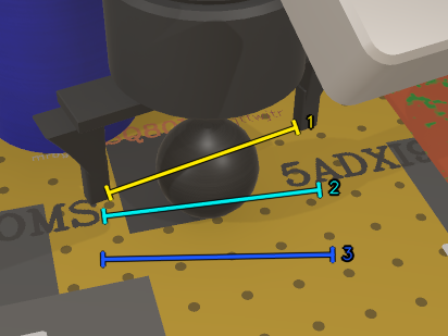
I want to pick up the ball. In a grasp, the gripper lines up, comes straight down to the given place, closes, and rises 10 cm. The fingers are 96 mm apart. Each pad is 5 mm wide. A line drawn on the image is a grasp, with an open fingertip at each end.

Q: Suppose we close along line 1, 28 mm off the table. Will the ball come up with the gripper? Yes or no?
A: Yes
